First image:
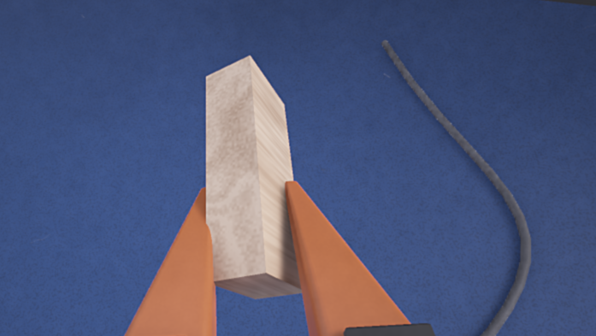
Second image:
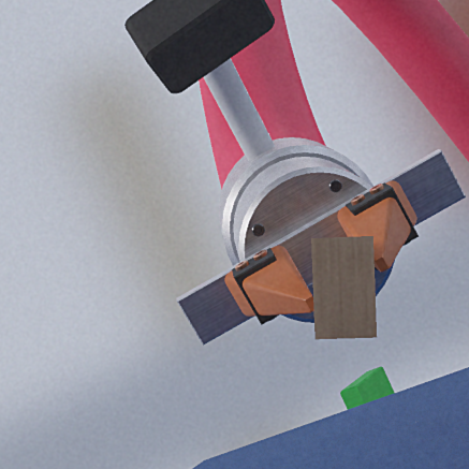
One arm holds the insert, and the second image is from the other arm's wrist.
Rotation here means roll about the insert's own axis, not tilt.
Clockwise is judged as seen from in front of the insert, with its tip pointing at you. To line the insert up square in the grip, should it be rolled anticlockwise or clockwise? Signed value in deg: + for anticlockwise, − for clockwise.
27

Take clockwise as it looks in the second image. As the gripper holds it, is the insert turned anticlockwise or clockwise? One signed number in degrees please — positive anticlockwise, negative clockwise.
-27
